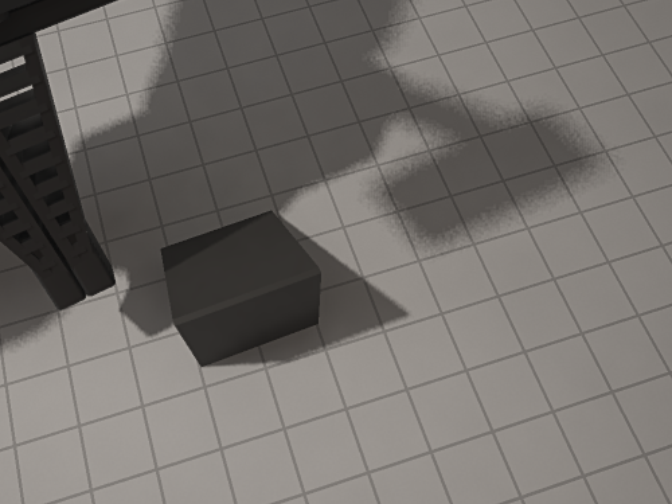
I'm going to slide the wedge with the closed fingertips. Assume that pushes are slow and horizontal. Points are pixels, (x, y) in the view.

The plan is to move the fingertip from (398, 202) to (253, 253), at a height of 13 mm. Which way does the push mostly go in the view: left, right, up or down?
left

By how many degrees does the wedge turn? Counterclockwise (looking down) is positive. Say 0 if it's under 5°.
25
